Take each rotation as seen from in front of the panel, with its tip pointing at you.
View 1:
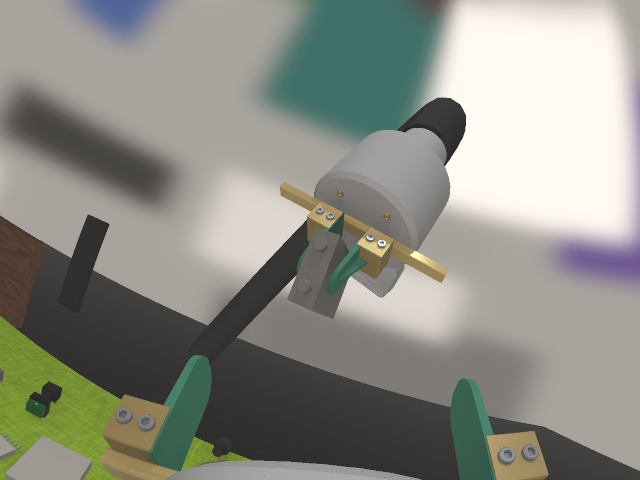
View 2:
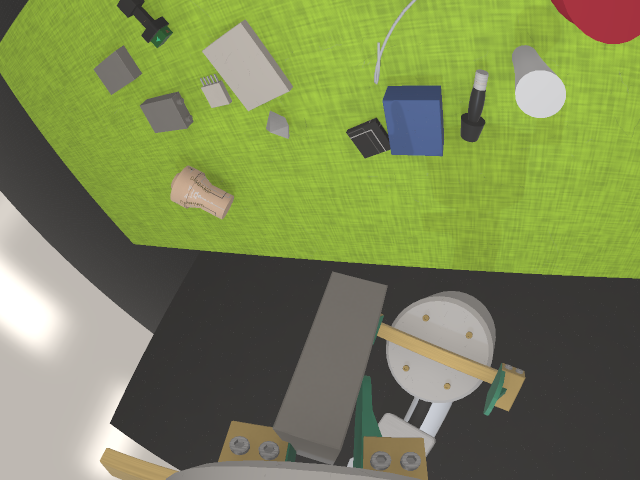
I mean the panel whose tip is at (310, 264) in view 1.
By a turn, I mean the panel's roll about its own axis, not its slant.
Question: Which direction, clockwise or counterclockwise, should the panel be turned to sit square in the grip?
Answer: clockwise

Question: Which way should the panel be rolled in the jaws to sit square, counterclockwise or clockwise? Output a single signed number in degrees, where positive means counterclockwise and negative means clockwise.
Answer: -12
